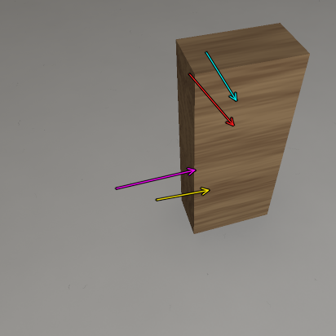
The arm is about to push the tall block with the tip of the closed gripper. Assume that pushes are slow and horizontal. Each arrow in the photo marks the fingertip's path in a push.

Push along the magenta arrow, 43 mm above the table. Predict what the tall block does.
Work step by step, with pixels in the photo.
The push goes from (116, 188) to (194, 170).
In the photo, it goes mostly right.
The center of mass is at (230, 144). Projected to the push's height, it's at (228, 161).
The push's line passes through the center of mass.
Pushing right, through the center of mass, slides it with almost no turn.
Answer: It slides along with almost no turn.
